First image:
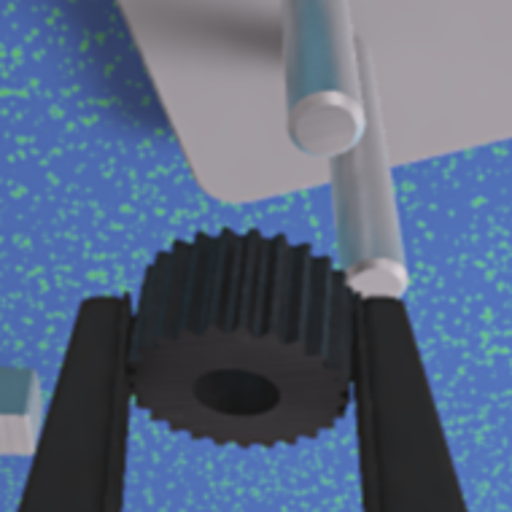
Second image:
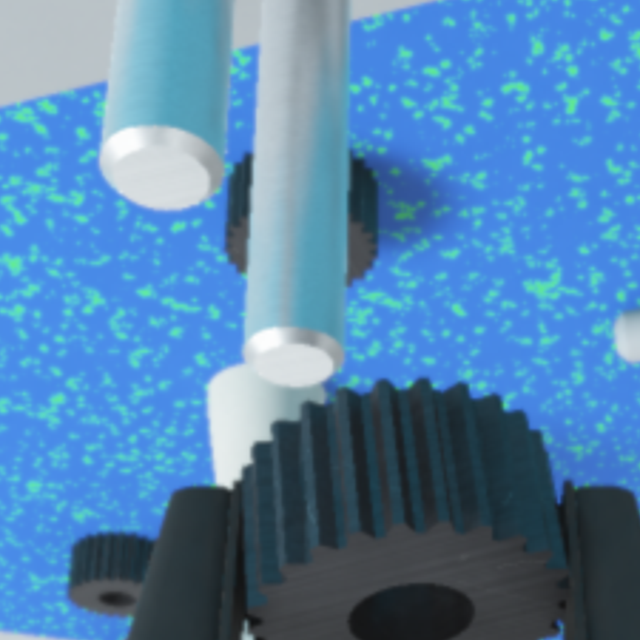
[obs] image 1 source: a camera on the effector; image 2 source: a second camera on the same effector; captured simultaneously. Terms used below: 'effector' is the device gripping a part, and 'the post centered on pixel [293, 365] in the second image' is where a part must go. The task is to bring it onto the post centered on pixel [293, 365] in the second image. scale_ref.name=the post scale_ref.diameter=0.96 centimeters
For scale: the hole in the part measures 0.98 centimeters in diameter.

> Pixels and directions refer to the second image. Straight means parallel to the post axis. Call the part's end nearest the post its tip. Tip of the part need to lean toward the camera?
Yes
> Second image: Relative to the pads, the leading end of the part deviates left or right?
Left
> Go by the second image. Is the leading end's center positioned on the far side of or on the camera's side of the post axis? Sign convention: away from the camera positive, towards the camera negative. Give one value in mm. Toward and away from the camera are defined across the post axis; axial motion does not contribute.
-11.6
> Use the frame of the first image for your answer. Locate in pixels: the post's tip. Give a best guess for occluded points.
(326, 129)
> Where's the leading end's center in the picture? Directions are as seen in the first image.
(247, 297)
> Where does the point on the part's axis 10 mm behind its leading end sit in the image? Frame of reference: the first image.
(239, 368)
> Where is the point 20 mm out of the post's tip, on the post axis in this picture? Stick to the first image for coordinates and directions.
(336, 236)
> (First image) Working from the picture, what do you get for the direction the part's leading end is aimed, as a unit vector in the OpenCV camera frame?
[0.10, -0.81, 0.58]
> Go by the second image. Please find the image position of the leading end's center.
(395, 479)
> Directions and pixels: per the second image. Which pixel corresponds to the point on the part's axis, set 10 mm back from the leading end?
(407, 581)
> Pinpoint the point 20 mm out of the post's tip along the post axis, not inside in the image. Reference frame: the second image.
(286, 557)
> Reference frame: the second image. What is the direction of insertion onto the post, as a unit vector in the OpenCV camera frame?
[0.00, -0.90, 0.44]
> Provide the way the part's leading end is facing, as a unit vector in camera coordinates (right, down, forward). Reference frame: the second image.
[-0.10, -0.81, 0.57]
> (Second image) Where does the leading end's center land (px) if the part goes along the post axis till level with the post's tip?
(394, 296)
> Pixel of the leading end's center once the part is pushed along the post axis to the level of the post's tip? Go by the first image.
(247, 201)
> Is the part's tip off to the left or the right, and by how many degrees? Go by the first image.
The right, 6°
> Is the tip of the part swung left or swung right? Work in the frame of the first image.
It's swung right.
